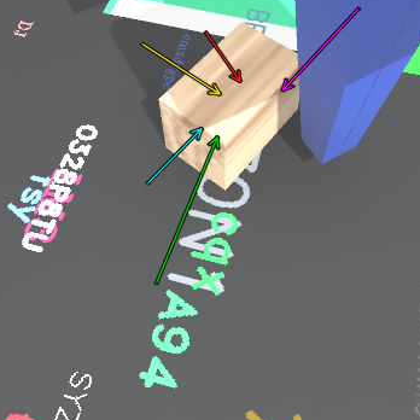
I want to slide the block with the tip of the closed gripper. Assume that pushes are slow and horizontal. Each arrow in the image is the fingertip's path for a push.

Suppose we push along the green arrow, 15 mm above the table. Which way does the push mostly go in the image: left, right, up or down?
up

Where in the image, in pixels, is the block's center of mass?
[233, 104]

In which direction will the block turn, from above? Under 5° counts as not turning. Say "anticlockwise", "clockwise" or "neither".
neither
